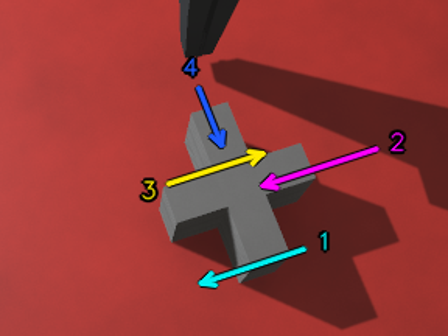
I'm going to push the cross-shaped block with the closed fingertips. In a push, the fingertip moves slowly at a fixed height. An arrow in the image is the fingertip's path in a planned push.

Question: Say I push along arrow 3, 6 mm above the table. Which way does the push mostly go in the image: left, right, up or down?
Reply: right

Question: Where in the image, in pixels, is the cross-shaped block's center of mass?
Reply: (233, 194)

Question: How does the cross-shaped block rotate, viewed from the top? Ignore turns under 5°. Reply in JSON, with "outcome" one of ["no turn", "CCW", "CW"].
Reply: {"outcome": "CW"}
